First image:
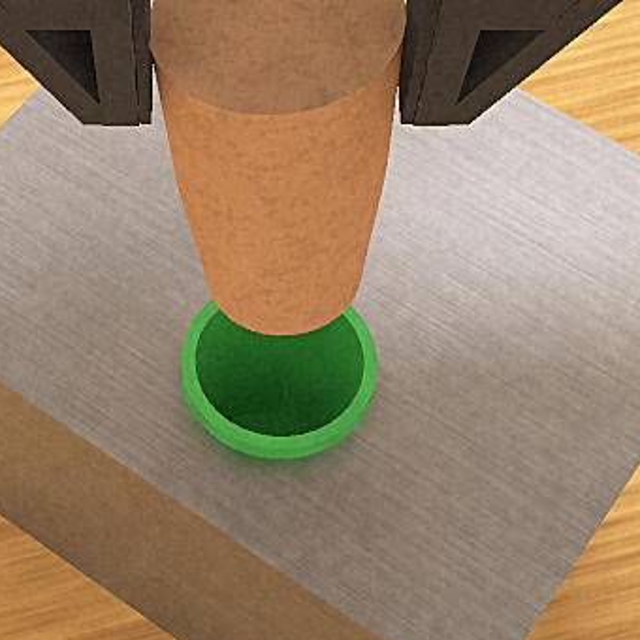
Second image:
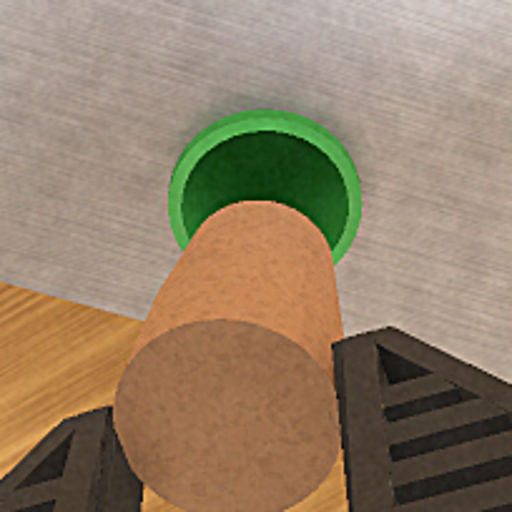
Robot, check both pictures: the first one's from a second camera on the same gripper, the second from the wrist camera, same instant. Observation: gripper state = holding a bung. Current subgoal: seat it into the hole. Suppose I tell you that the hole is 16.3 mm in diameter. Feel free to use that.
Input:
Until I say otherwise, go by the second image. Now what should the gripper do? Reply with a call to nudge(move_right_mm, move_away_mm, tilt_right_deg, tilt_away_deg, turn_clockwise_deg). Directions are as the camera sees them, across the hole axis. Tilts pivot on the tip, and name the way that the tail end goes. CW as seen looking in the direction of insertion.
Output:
nudge(0.6, 0.7, 6, 3, 0)
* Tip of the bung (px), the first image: [284, 272]
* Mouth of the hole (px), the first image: [279, 360]
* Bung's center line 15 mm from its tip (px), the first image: [279, 143]
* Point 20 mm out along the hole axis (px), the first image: [294, 234]
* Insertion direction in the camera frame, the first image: [0.00, 0.36, 0.93]
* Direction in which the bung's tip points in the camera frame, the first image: [0.08, 0.43, 0.90]
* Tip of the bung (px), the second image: [260, 268]
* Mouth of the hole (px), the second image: [265, 207]
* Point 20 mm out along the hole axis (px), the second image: [268, 310]
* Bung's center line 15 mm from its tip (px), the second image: [242, 349]
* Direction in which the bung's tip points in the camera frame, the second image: [0.11, -0.34, 0.93]
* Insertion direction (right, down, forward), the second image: [0.01, -0.39, 0.92]
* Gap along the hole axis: 13.5 mm
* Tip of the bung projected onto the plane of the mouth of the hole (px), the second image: [258, 201]
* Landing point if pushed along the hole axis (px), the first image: [275, 353]
